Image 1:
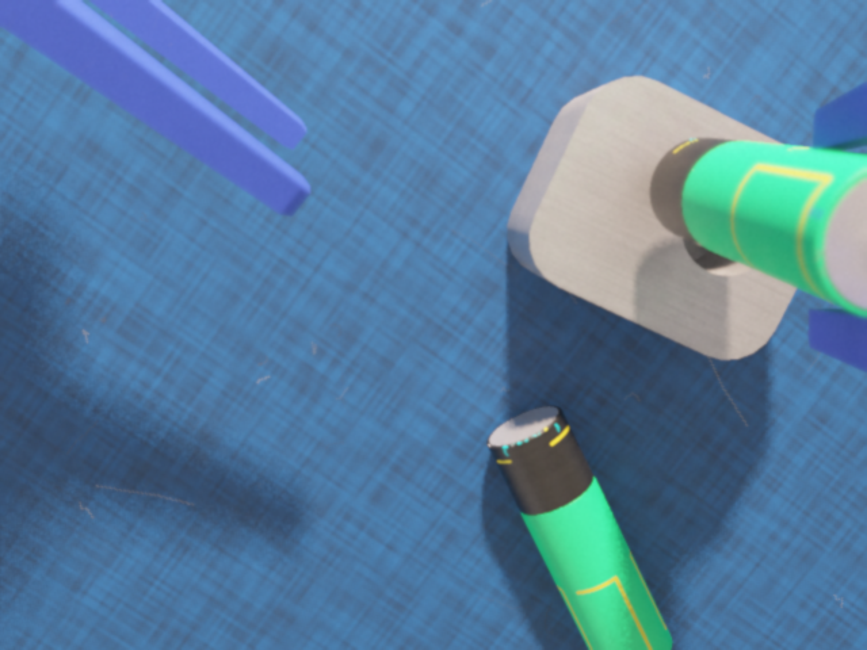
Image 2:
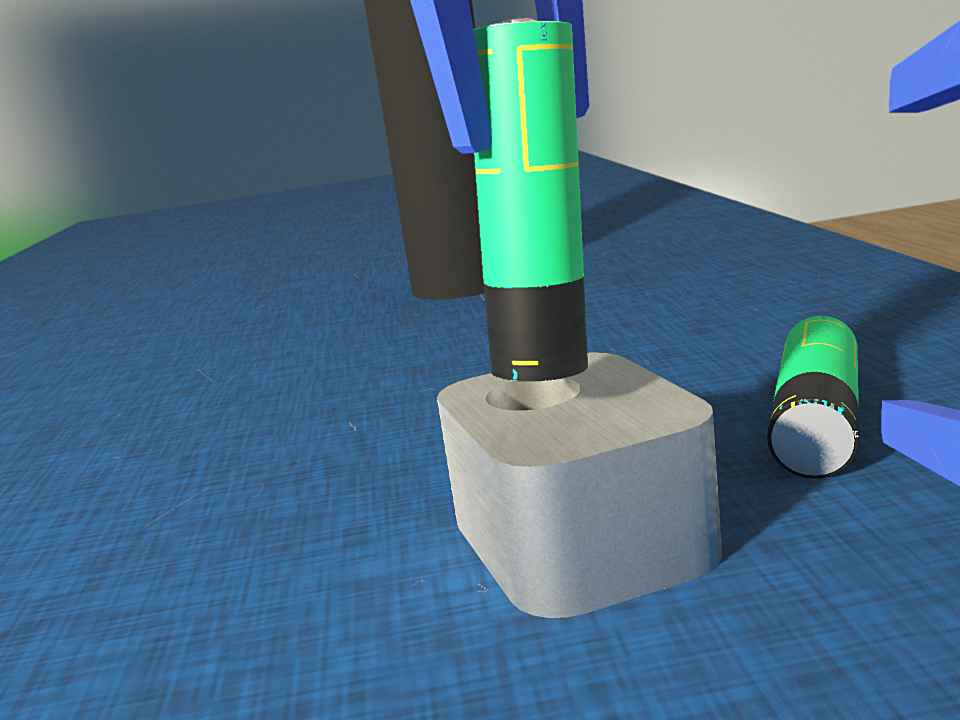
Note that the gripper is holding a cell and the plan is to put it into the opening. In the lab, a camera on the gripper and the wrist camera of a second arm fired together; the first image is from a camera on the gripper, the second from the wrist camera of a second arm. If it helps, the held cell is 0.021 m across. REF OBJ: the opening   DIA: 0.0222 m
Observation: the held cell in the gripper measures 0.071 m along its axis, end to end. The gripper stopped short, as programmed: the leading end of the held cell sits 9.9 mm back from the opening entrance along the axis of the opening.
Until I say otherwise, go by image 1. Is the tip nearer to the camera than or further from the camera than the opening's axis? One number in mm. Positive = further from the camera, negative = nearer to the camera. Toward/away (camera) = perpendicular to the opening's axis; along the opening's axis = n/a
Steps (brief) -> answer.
Image 1: tip at (698, 188), opening at (730, 225)
Image 2: tip at (539, 369), opening at (532, 392)
Let g be the gap along the axis, d the offset away from image 1's camera, and s the offset downward in image 1
s ≈ -7.3 mm
In image 1 it looks -7.3 mm out along the axis: 0.38 g + 0.92 d + 0.04 s = -7.3
In image 2 it looks 4.7 mm out along the axis: 0.94 g + 0.26 d + 0.22 s = 4.7
Solving: g = 10.0 mm, d = -11.7 mm
Answer: -11.7
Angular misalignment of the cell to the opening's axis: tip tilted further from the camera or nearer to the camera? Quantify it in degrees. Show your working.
Tip at (698, 188)
50 mm back along its center line: (818, 220)
If it were straight, that would be at (818, 189)
The difference has a component of 4.3 px further from the camera
At about 6.39 px/mm, that's 4.3 / 6.39 = 0.7 mm
Its back end leans asin(0.7 / 50) = 1° that way, so its tip points nearer to the camera
Answer: nearer, 1°
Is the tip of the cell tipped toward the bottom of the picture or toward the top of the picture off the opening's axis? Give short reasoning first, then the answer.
Tip at (698, 188)
50 mm back along its center line: (818, 220)
If it were straight, that would be at (818, 189)
The difference has a component of 31.1 px toward the bottom of the picture
At about 6.71 px/mm, that's 31.1 / 6.71 = 4.6 mm
Its back end leans asin(4.6 / 50) = 5° that way, so its tip points toward the top of the picture
Answer: up
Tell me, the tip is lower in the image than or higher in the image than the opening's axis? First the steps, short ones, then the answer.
Tip at (698, 188), opening at (730, 225)
Gap along the axis ≈ 9.9 mm
Pushed straight in, it lands at (682, 188)
Its miss has a component of 33.9 px toward the top of the picture
Scale that way ≈ 4.62 px/mm
Offset = 33.9 / 4.62 = 7.3 mm
Answer: higher
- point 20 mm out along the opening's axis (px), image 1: (770, 230)
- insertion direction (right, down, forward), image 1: [-0.06, -0.15, 0.99]
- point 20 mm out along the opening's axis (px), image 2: (522, 309)
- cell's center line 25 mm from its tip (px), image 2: (532, 254)
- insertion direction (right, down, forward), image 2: [0.14, 0.94, 0.30]
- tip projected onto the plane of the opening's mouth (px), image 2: (544, 412)
